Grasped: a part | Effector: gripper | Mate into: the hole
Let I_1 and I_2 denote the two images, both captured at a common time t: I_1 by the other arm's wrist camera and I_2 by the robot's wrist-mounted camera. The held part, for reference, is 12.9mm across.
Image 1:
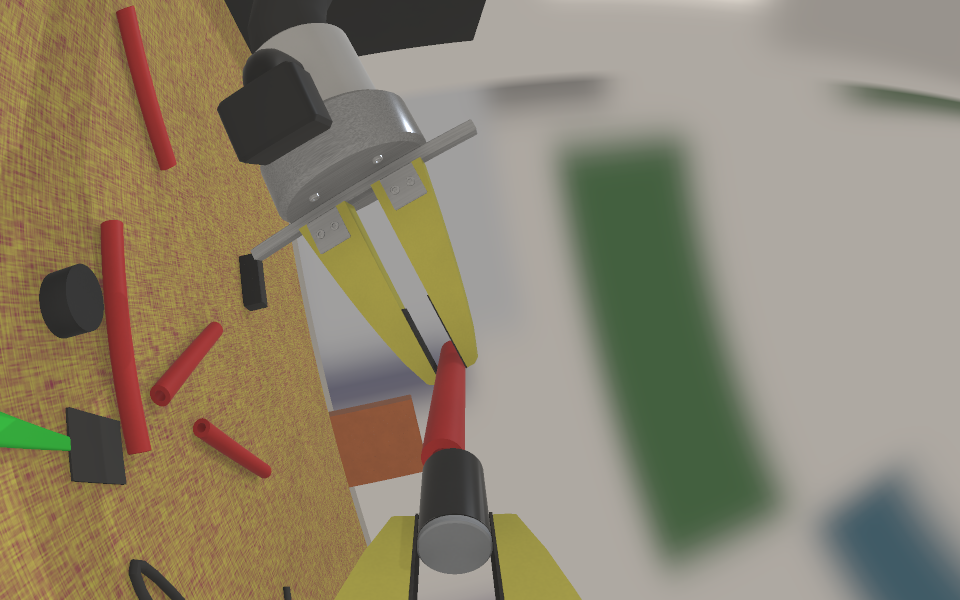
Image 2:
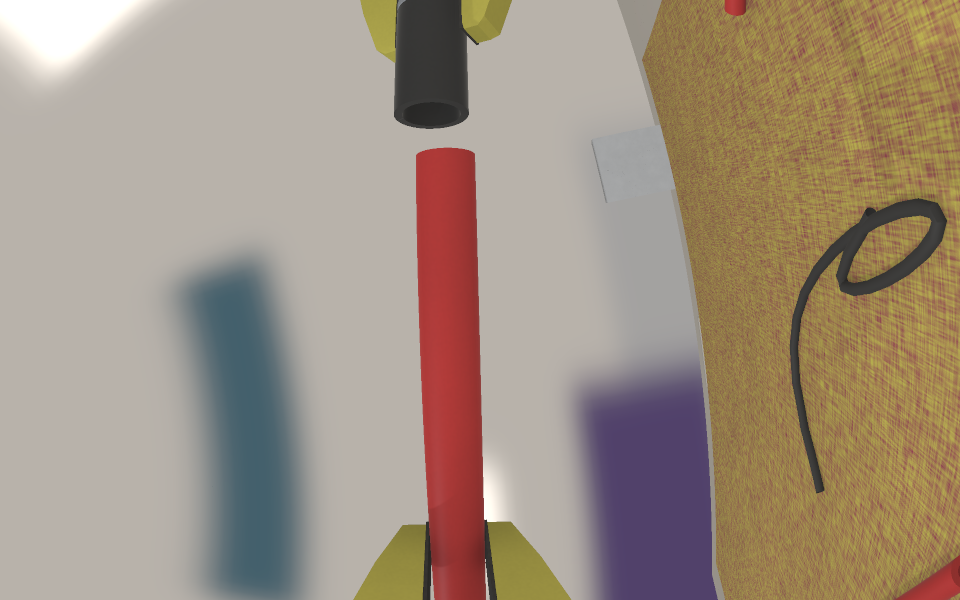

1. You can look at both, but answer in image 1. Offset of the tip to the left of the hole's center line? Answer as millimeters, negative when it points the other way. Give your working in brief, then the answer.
Tip at (442, 458), hole at (452, 473)
Gap along the axis ≈ 10.2 mm
Pushed straight in, it lands at (442, 477)
Its miss has a component of 10.4 px left
Scale that way ≈ 3.63 px/mm
Offset = 10.4 / 3.63 = 2.9 mm
Answer: 2.9
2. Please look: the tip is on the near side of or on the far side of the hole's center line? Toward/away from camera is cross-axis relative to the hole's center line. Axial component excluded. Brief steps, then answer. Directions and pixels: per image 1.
Image 1: tip at (442, 458), hole at (452, 473)
Image 2: tip at (445, 155), hole at (431, 114)
Let g be the gap along the axis, d the offset away from image 1's camera, and s the offset to the right in image 1
s ≈ -2.9 mm
In image 1 it looks 4.8 mm out along the axis: 0.56 g - 0.83 d - 0.02 s = 4.8
In image 2 it looks 9.1 mm out along the axis: 0.91 g + 0.35 d + 0.22 s = 9.1
Solving: g = 10.2 mm, d = 1.2 mm
Answer: Far side
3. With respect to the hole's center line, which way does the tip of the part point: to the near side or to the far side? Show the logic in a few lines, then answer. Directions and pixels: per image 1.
Tip at (442, 458)
50 mm back along its center line: (448, 397)
If it were straight, that would be at (443, 389)
The difference has a component of 7.8 px to the far side
At about 2.34 px/mm, that's 7.8 / 2.34 = 3.3 mm
Its back end leans asin(3.3 / 50) = 4° that way, so its tip points to the near side
Answer: Near side
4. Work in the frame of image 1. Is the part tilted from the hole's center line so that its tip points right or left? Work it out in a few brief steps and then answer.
Tip at (442, 458)
50 mm back along its center line: (448, 397)
If it were straight, that would be at (443, 389)
The difference has a component of 4.7 px right
At about 2.58 px/mm, that's 4.7 / 2.58 = 1.8 mm
Its back end leans asin(1.8 / 50) = 2° that way, so its tip points left
Answer: Left
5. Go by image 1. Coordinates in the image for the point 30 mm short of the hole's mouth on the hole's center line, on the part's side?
(451, 423)
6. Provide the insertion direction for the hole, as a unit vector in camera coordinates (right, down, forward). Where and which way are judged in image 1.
[0.05, 0.24, -0.97]
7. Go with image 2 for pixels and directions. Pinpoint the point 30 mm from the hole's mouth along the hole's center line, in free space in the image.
(432, 245)
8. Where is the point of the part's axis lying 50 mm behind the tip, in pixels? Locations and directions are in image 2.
(451, 385)
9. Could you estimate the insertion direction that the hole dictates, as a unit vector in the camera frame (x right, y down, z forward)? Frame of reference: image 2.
[-0.03, -1.00, 0.04]
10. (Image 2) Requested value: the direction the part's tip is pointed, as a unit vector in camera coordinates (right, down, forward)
[-0.03, -1.00, -0.04]
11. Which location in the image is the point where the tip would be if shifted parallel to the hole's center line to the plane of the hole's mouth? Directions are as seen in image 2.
(444, 113)
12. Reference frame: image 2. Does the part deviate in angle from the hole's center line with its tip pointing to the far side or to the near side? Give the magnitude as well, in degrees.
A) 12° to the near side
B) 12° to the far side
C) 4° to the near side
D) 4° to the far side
C
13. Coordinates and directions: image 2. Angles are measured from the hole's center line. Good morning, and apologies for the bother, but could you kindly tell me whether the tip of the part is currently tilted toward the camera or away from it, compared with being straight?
Toward
